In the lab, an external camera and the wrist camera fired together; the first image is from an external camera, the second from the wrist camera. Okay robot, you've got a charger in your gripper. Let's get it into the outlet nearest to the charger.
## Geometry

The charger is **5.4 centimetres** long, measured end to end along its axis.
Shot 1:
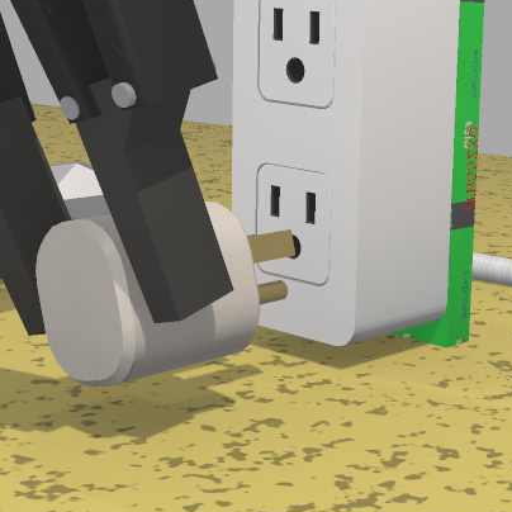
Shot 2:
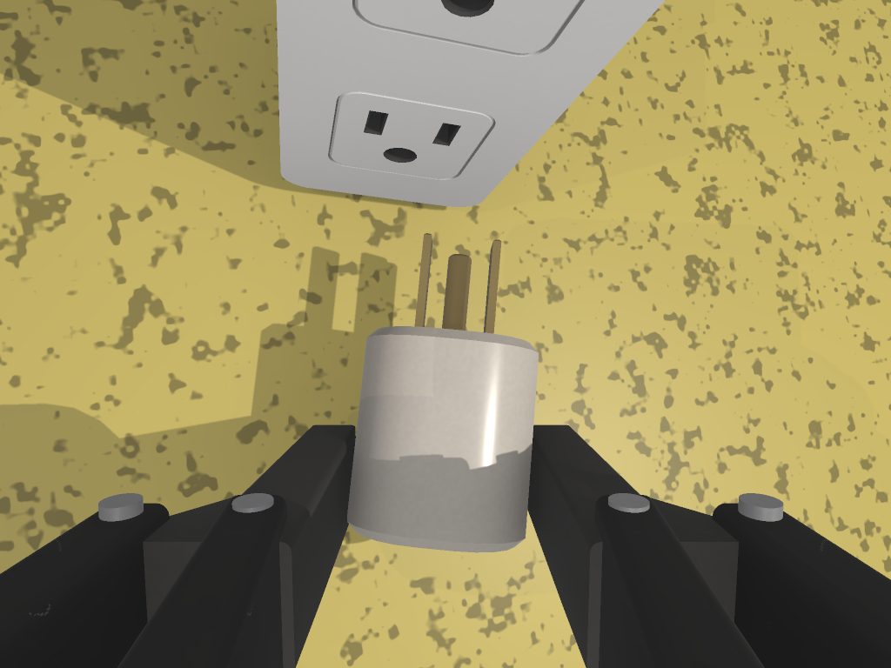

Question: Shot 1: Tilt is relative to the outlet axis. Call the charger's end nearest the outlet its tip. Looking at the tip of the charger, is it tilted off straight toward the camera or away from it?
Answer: Toward
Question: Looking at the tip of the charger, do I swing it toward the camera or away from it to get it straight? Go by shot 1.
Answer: Away
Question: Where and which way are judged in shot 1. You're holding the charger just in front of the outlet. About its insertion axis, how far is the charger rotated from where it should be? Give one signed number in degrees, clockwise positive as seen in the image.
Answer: -14°
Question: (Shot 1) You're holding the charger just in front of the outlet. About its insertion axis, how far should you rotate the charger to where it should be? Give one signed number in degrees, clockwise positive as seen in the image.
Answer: +14°
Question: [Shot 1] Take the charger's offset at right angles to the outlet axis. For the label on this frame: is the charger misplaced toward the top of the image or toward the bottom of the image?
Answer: Bottom
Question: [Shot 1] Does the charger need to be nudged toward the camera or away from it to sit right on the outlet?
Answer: Away from it
